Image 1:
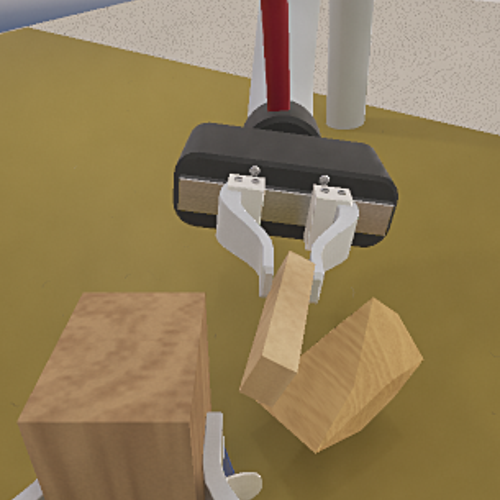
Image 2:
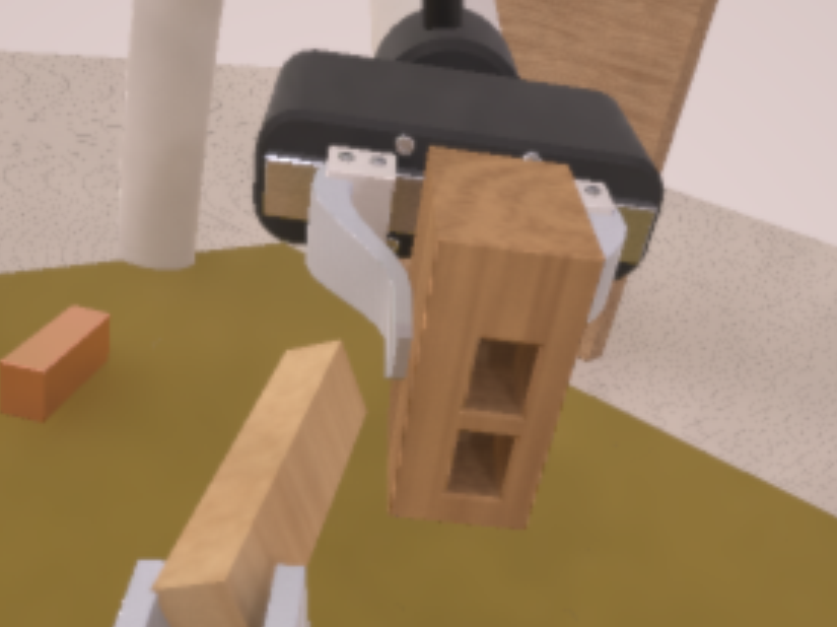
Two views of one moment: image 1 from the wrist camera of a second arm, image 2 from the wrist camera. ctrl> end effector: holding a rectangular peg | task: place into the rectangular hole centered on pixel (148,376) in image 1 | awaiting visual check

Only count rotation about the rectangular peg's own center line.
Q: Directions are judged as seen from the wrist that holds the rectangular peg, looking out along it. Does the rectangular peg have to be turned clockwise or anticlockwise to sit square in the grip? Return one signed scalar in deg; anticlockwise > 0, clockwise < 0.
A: -18.3

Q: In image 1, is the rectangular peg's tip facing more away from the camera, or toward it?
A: Toward

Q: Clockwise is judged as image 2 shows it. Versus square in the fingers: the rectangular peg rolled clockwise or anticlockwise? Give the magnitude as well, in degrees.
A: Anticlockwise, 18.3°

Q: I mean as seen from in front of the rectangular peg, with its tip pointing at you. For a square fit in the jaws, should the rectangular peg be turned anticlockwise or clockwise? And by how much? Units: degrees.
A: Anticlockwise, 18.3°

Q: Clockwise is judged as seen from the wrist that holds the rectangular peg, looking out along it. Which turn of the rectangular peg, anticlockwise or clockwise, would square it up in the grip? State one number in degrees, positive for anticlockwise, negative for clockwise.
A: -18.3
